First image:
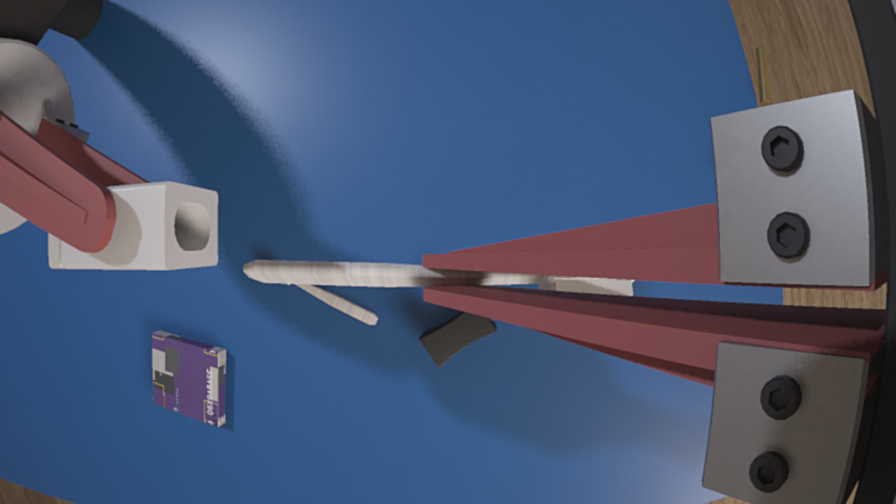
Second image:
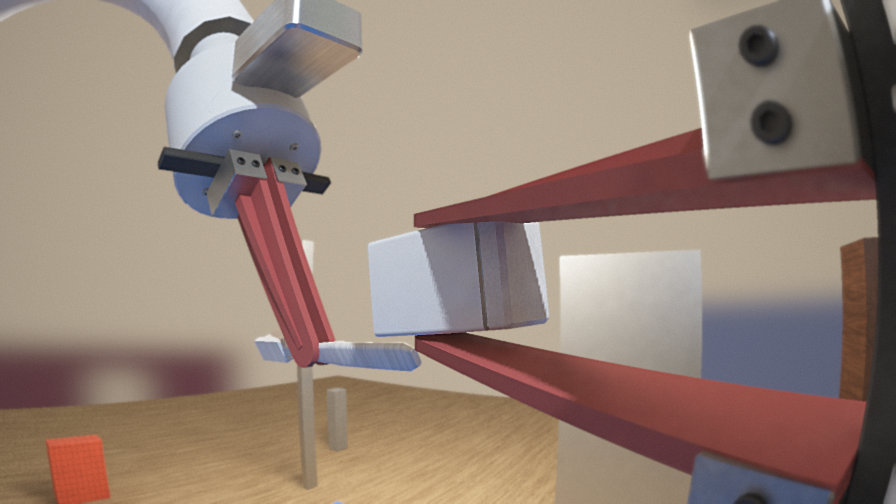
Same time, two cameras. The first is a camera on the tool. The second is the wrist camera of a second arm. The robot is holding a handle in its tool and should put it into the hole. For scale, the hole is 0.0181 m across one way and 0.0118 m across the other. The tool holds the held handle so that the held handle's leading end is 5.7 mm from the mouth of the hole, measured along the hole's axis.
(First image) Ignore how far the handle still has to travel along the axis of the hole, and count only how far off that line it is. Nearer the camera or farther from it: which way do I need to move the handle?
Nearer the camera.
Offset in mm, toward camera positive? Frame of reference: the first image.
-21 mm
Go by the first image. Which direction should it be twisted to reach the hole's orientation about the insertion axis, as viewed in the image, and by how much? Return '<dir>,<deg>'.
counterclockwise,26
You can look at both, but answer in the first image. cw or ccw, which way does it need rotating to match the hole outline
ccw
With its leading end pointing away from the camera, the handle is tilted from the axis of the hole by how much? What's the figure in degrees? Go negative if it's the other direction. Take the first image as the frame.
+2
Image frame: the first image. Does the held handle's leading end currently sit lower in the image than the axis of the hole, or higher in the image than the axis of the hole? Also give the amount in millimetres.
lower, 12 mm
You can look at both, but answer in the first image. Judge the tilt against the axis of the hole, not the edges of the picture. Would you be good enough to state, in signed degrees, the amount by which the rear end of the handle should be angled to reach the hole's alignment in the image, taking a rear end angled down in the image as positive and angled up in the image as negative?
-2°
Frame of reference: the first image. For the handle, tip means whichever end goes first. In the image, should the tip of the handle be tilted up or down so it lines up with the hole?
down
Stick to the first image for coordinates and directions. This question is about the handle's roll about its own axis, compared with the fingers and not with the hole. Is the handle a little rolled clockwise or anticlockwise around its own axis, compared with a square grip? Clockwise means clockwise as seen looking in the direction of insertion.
clockwise
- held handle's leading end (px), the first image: x=247, y=271
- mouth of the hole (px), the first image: x=193, y=226
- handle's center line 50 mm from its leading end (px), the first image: x=420, y=276
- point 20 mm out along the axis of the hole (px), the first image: x=264, y=224
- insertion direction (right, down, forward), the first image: [-1.00, 0.01, 0.00]
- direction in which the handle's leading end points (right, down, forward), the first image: [-1.00, -0.02, 0.03]
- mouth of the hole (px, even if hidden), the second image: x=396, y=289
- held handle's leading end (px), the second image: x=416, y=357
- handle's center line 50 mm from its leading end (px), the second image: x=326, y=353
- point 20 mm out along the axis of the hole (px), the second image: x=353, y=295
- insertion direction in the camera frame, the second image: [0.77, -0.16, -0.61]
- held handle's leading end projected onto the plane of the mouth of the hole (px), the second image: x=430, y=357
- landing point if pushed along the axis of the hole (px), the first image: x=230, y=270
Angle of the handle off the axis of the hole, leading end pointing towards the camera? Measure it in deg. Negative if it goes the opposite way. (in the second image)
+1
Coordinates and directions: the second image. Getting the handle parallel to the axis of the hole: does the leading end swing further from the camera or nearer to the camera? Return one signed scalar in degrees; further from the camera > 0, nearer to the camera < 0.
+1
